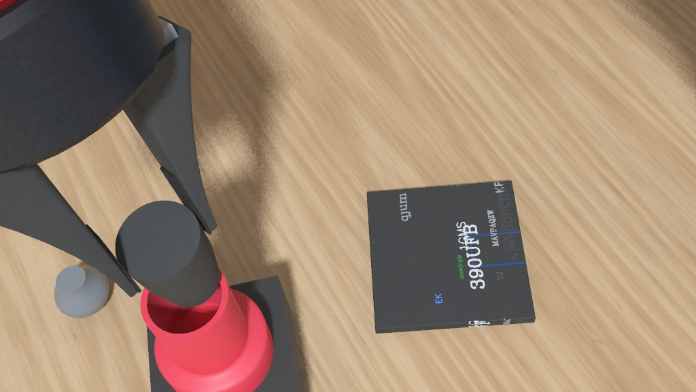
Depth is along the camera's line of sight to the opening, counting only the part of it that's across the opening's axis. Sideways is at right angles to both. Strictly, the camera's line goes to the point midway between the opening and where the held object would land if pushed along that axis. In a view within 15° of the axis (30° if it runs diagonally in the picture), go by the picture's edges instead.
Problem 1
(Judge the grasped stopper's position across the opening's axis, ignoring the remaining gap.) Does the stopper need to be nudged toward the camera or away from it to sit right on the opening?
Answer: Toward it

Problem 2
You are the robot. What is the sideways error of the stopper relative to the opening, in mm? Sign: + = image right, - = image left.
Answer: +6.6 mm

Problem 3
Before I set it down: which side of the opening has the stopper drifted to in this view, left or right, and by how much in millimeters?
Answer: Right, 6.6 millimeters

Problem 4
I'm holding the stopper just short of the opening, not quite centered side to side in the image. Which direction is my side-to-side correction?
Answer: Leftward.

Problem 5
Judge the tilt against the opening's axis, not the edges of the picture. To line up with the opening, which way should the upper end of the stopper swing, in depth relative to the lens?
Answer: Away from the lens

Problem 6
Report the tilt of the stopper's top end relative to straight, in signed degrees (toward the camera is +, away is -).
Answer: +2°

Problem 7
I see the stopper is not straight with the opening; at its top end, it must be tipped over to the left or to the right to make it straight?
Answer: It must be tipped to the right.

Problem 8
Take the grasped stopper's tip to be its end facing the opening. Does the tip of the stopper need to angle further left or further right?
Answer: Further left

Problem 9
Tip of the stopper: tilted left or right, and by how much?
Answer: Right by 5°
